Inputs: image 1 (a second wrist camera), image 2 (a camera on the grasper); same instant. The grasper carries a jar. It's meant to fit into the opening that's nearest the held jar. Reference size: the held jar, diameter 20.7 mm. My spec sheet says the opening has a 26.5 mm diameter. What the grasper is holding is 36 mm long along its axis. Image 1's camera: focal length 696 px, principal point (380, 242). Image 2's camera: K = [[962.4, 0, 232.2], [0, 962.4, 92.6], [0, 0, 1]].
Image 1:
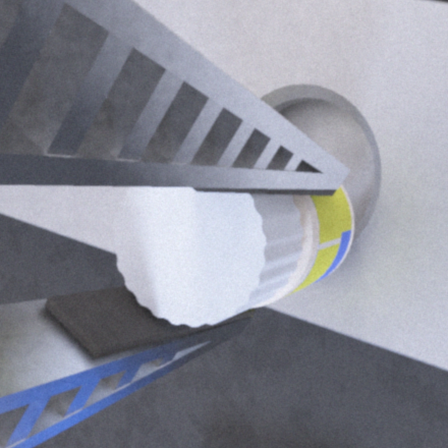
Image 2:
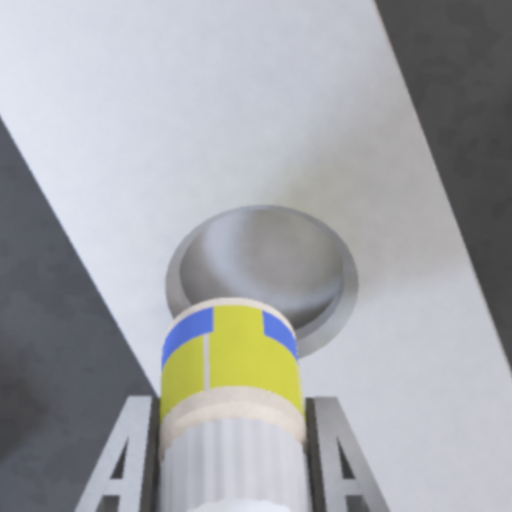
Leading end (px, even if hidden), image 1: (297, 221)
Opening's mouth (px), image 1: (298, 174)
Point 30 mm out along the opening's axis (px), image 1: (189, 164)
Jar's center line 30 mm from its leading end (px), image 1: (210, 238)
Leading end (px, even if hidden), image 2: (228, 337)
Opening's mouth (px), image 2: (261, 288)
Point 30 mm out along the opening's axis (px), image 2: (268, 426)
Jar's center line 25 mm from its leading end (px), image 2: (234, 475)
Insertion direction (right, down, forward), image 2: [0.00, -0.41, 0.91]
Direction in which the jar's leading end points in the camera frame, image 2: [-0.03, -0.52, 0.85]
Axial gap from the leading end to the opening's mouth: 4.0 mm
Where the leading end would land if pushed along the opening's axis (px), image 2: (228, 321)
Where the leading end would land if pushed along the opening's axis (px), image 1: (308, 220)
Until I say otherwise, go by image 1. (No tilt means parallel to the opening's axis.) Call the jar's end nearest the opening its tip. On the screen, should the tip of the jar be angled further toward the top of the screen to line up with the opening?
No
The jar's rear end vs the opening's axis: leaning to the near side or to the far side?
Near side
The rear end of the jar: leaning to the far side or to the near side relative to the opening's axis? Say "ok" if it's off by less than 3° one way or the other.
Near side
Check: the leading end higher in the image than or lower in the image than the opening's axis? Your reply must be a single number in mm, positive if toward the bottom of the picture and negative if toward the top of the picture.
7.9
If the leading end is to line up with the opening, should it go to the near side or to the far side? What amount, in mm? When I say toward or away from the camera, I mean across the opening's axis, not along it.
Far side, 2.2 mm
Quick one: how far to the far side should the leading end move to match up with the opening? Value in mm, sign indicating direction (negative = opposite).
2.2
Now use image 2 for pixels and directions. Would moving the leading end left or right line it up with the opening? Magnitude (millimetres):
Right, 5.3 mm
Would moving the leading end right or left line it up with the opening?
Right
